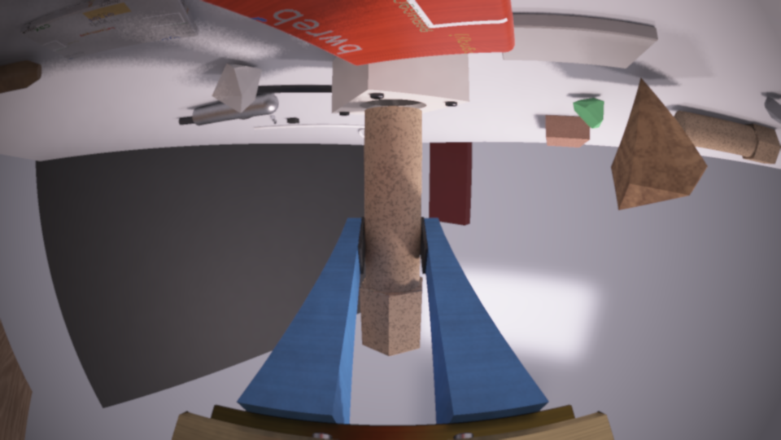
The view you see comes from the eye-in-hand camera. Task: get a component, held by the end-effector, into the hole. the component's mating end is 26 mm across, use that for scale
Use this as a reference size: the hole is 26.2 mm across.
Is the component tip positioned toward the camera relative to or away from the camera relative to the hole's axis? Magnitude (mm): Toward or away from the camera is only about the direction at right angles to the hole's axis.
Hard to tell from this view: somewhere between 5 mm toward and 7 mm away. I'd look again from closer, or from another side.

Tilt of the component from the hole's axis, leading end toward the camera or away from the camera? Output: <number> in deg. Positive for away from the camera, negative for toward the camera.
0

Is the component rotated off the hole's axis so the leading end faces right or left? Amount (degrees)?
0°
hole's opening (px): (393, 105)
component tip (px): (393, 111)
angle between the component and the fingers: 64°
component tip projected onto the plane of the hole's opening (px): (393, 105)
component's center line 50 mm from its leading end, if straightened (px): (393, 220)
